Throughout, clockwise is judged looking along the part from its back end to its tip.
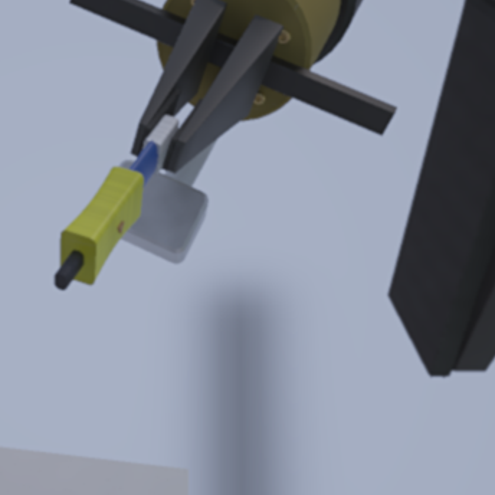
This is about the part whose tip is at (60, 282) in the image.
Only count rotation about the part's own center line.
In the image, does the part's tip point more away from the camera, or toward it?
Toward
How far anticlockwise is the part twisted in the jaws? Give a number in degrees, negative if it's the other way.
-9.5
